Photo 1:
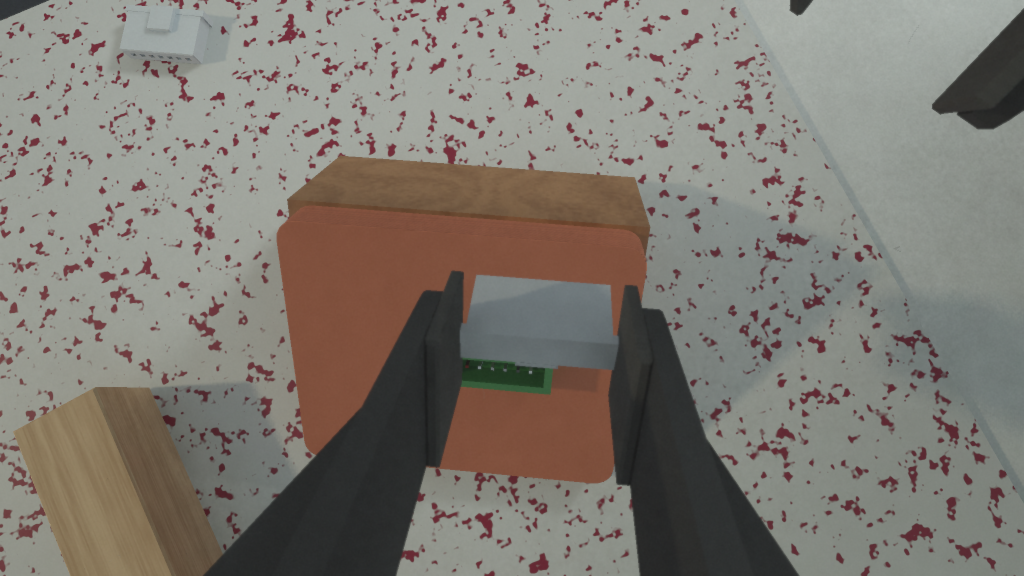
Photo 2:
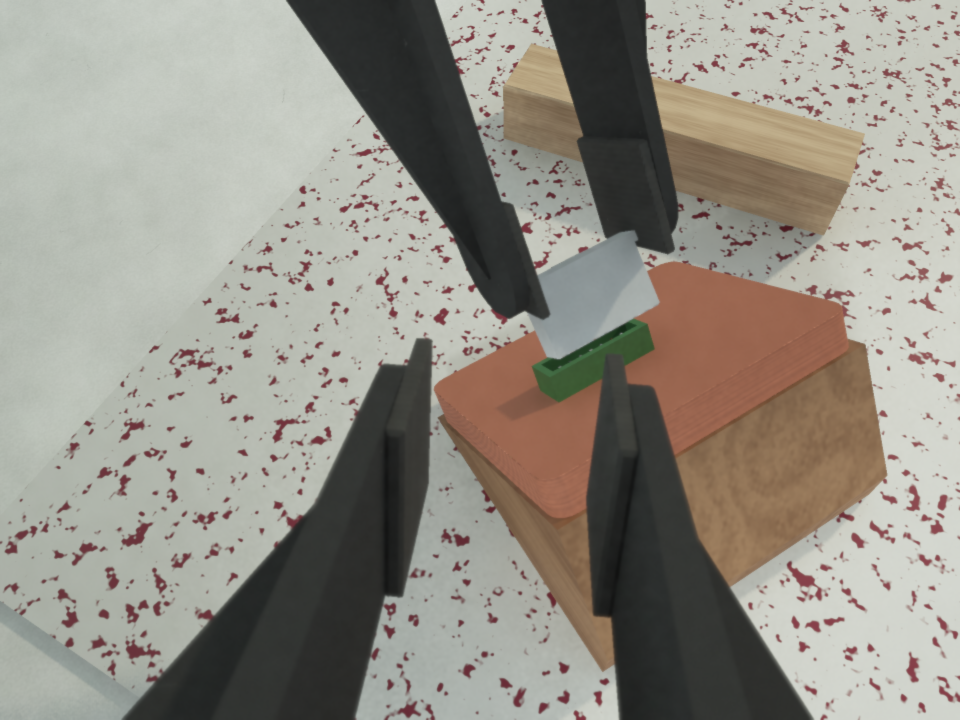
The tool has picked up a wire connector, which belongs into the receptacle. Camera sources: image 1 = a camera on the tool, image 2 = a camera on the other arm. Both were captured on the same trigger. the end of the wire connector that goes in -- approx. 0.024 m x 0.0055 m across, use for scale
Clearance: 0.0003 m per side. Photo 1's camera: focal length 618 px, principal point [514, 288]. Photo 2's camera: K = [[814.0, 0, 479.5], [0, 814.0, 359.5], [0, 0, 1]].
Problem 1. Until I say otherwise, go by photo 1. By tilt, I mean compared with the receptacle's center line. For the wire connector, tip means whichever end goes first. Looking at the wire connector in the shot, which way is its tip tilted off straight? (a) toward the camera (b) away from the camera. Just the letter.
a
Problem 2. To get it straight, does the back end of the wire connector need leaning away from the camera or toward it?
Toward the camera
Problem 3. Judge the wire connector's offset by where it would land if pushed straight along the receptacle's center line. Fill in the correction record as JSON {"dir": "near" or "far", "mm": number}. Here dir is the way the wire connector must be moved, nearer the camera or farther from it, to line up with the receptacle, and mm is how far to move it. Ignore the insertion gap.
{"dir": "far", "mm": 32.4}
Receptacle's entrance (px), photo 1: [491, 372]
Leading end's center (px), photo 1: [542, 290]
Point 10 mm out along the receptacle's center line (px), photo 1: [486, 399]
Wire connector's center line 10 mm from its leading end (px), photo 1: [539, 328]
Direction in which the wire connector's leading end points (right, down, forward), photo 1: [0.08, -0.64, 0.76]
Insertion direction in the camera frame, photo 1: [0.08, -0.46, 0.88]
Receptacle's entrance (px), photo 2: [589, 345]
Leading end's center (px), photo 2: [604, 330]
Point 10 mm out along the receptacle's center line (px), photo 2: [577, 308]
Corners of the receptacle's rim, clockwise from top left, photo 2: [540, 364], [623, 319], [637, 325], [552, 371]
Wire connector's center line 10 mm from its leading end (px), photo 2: [584, 284]
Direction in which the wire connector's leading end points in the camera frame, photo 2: [0.42, 0.89, 0.20]
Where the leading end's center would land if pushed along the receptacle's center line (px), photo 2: [627, 405]
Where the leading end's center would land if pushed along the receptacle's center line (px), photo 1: [545, 251]
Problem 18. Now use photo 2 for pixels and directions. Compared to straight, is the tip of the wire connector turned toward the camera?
Yes
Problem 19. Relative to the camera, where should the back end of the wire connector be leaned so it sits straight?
Toward the camera
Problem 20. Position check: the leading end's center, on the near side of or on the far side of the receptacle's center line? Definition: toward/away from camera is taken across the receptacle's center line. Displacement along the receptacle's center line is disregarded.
Near side
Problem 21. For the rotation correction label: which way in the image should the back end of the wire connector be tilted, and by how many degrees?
Right, 6°
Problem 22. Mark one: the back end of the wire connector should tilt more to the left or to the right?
right
